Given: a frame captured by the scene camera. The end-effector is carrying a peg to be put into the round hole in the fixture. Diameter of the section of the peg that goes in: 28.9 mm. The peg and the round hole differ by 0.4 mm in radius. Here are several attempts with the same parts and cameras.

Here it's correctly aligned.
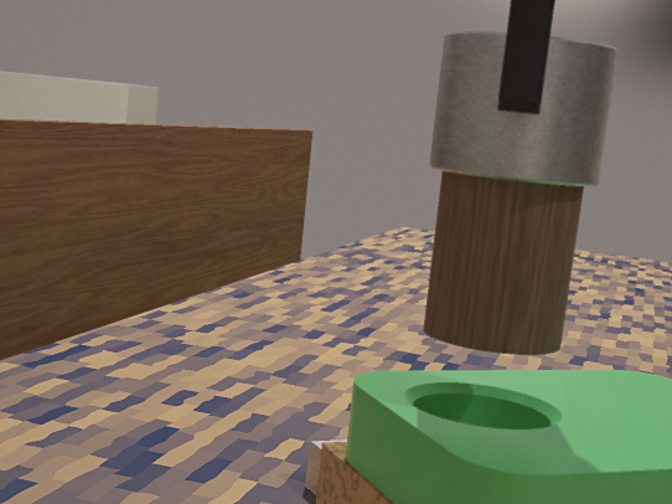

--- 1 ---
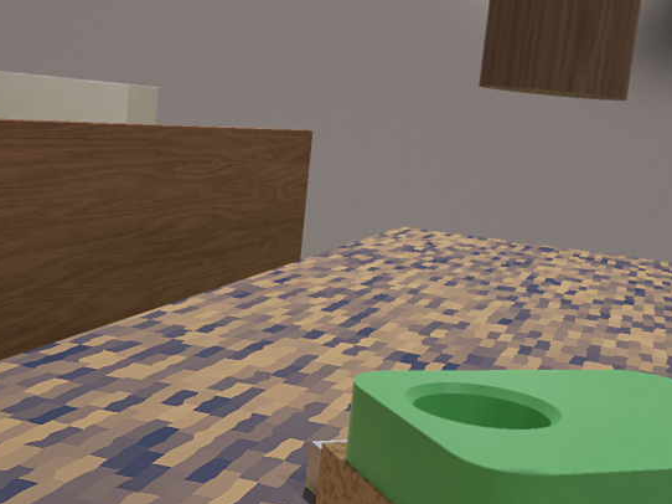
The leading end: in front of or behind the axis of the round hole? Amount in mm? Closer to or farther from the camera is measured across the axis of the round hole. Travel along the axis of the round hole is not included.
in front, 3.1 mm
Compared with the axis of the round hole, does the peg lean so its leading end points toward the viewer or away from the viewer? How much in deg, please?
0°
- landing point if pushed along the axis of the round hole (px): (508, 412)
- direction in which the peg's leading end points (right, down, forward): [-0.10, 0.98, 0.18]

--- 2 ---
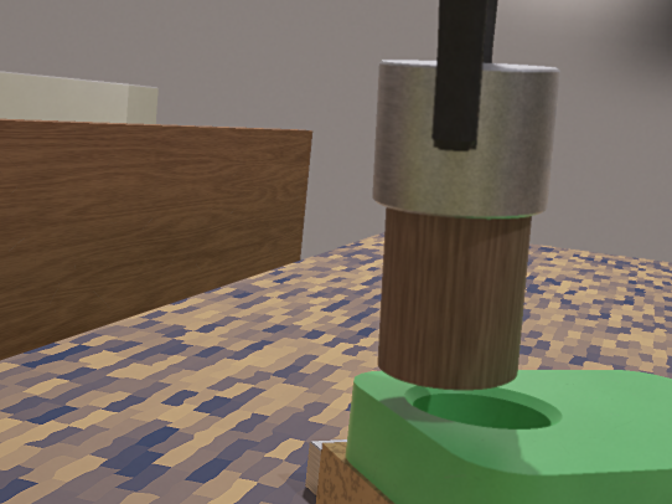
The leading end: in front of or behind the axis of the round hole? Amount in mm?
in front, 6.9 mm
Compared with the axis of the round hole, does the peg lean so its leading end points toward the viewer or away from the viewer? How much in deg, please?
away, 5°
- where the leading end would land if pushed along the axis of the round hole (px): (442, 407)
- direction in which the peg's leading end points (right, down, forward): [-0.04, 0.97, 0.25]

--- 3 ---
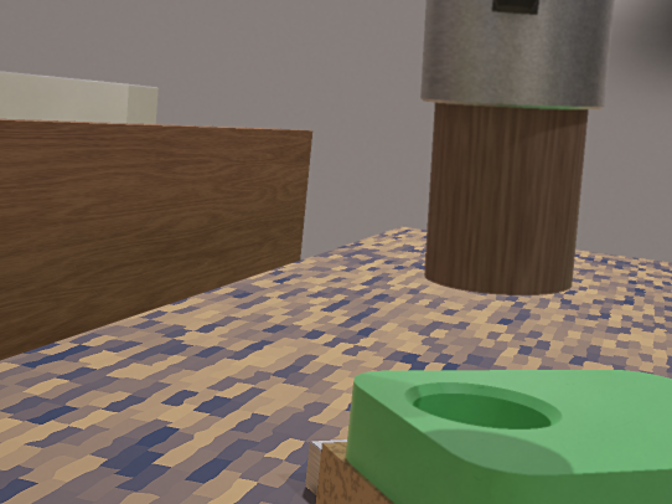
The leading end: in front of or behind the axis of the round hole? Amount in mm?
in front, 11.7 mm
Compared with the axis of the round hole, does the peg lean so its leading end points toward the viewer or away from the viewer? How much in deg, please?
away, 3°
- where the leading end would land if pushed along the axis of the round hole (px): (479, 419)
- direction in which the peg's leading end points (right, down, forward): [-0.04, 0.97, 0.22]

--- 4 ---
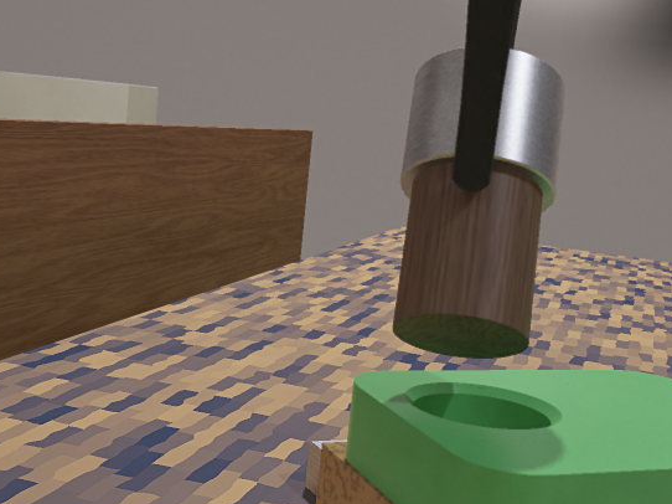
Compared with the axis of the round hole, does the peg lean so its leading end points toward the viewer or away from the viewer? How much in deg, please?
toward, 30°
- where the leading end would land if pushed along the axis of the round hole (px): (451, 401)
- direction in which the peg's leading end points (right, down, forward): [-0.15, 0.93, -0.33]

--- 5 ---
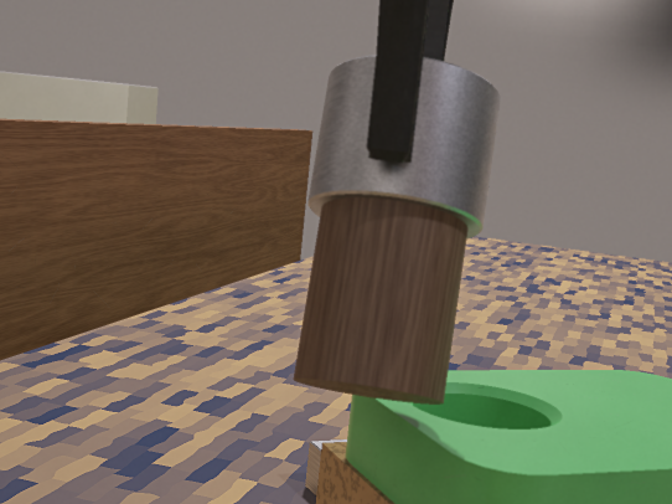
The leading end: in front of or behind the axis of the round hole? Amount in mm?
in front, 25.9 mm
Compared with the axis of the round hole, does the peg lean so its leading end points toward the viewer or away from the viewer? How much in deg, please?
toward, 20°
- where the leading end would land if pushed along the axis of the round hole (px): (364, 424)
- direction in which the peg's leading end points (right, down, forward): [-0.16, 0.97, -0.16]

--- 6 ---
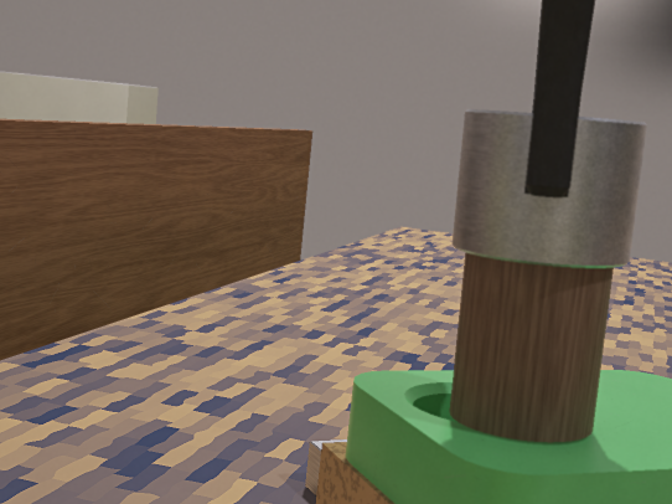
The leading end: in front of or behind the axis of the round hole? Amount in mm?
in front, 9.1 mm
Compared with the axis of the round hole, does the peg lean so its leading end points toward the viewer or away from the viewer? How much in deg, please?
0°
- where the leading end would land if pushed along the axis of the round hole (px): (520, 421)
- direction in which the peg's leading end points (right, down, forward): [-0.08, 0.98, 0.17]

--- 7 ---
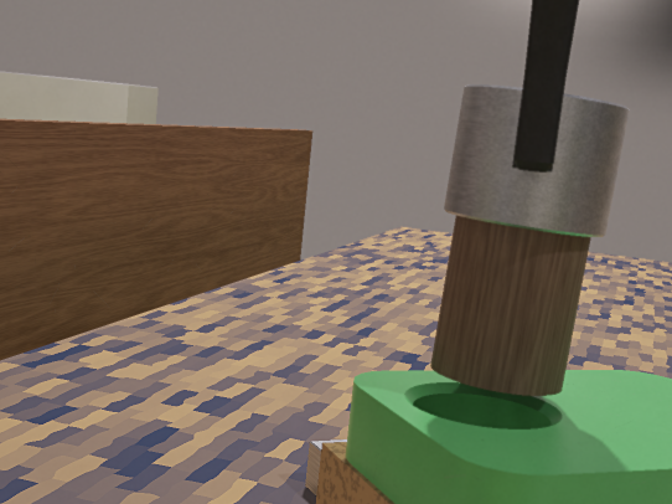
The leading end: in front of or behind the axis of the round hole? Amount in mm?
behind, 7.2 mm
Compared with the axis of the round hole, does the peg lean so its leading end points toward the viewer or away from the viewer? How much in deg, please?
toward, 2°
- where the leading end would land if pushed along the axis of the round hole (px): (493, 397)
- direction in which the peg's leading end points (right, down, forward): [-0.15, 0.98, 0.15]
